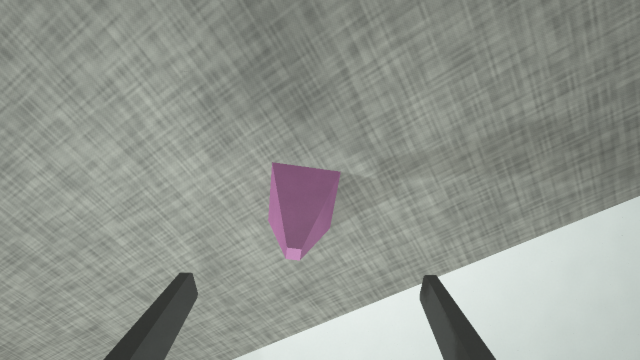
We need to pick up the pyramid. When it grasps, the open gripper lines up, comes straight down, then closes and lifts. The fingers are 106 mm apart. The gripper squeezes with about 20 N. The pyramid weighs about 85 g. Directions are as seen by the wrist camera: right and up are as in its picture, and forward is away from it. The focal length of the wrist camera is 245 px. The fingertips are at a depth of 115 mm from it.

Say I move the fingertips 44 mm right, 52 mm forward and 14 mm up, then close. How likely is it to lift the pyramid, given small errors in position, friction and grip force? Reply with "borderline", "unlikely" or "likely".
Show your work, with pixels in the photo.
Open fingertips: [298, 230] and [454, 232]
Their height above the table: 51 mm
Way in: a finger hits the pyramid at [289, 258].
Answer: unlikely
